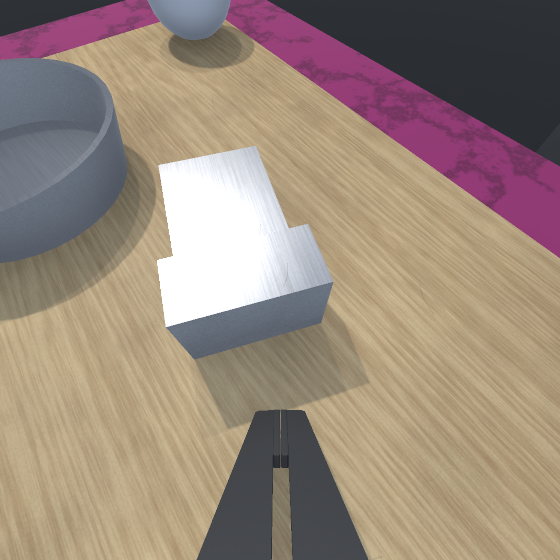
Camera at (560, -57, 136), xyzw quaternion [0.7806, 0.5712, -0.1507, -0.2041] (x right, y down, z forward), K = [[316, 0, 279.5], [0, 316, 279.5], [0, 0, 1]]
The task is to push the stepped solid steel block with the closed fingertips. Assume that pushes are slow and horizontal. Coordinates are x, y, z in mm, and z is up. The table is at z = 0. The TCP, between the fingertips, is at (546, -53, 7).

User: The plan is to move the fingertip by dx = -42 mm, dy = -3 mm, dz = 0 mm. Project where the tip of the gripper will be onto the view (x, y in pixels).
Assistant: (244, 319)

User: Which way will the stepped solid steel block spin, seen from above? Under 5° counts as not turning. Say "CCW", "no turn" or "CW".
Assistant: no turn

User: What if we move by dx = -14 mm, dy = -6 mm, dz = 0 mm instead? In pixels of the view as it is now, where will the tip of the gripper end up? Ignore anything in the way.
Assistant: (256, 384)

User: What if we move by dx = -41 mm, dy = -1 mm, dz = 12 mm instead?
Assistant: (247, 308)

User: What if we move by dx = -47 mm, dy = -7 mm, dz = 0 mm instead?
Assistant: (233, 310)

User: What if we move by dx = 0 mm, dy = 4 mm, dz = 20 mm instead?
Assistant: (291, 403)
